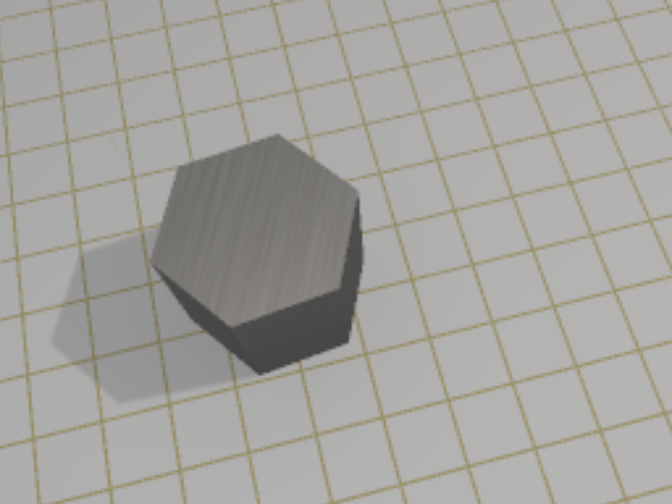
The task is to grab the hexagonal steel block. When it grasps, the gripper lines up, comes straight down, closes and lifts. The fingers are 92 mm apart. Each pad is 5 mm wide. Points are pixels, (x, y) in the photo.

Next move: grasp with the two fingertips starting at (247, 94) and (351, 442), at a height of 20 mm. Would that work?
Yes
